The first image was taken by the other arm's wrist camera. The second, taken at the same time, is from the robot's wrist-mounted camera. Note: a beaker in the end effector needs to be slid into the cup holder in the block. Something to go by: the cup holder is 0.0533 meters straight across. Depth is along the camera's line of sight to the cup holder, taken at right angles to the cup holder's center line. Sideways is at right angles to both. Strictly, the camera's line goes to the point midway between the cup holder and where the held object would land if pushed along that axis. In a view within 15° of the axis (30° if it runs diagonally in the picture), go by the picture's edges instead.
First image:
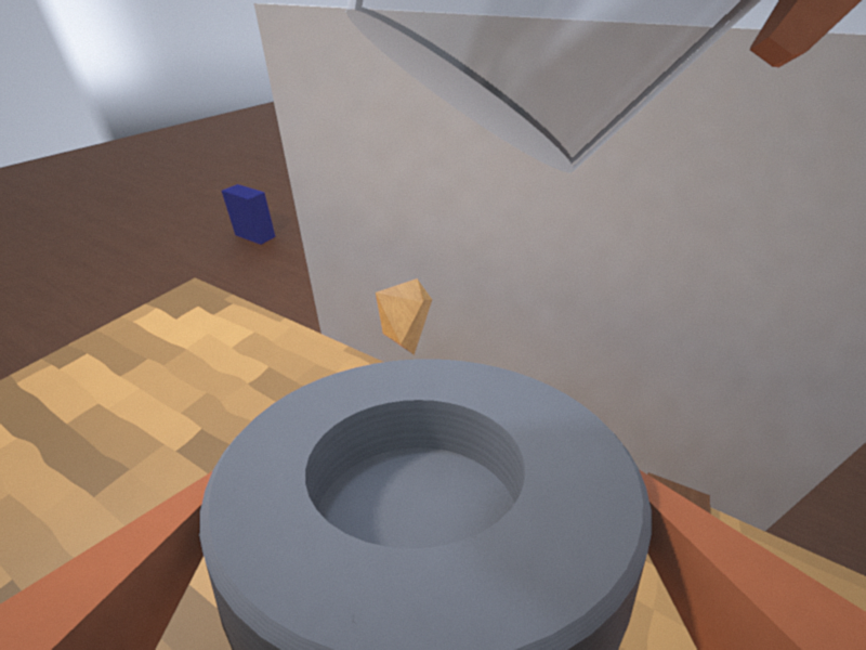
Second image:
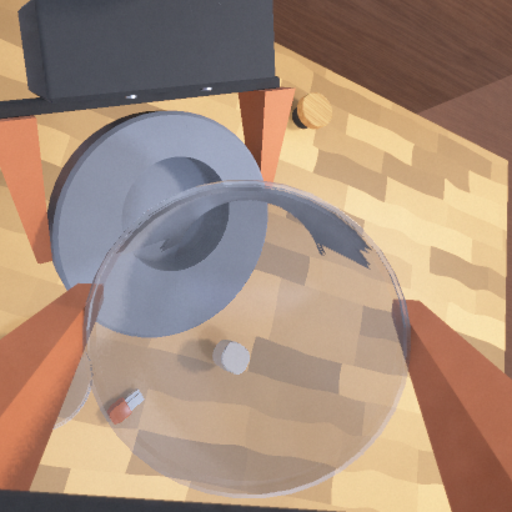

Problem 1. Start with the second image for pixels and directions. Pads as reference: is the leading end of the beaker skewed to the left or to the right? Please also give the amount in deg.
0 degrees
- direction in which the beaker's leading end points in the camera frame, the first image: [-0.52, 0.78, 0.34]
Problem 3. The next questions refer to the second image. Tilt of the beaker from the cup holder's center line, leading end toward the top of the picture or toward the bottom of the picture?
up
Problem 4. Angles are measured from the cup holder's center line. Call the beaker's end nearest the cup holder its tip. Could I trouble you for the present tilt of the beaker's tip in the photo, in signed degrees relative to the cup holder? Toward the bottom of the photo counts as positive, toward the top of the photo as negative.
-17°
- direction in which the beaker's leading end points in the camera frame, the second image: [0.04, -0.07, 1.00]
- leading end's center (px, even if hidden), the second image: (247, 272)
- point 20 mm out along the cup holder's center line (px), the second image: (196, 222)
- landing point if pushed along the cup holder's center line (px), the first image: (454, 452)
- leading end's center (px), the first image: (464, 100)
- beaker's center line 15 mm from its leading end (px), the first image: (512, 15)
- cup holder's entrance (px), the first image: (416, 456)
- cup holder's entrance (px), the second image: (178, 213)
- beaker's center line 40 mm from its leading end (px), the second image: (245, 334)
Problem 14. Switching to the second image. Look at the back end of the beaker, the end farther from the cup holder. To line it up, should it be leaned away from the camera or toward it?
Away
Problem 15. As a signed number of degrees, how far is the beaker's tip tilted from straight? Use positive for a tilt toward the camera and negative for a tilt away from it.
-27°
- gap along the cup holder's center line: 78.8 mm
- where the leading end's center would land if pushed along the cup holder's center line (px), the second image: (159, 221)
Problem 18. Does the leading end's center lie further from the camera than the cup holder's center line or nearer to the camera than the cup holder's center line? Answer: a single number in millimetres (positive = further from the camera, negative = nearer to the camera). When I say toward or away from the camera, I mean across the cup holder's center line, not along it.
-6.7
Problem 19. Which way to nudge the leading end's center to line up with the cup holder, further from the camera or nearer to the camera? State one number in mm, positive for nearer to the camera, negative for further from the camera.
-6.7
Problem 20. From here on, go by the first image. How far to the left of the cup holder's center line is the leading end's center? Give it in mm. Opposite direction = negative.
-9.6
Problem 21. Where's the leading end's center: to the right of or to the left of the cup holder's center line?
right
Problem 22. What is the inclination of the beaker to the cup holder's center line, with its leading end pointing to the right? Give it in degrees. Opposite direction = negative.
-31
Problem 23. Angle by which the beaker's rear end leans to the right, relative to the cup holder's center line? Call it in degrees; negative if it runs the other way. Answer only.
+31
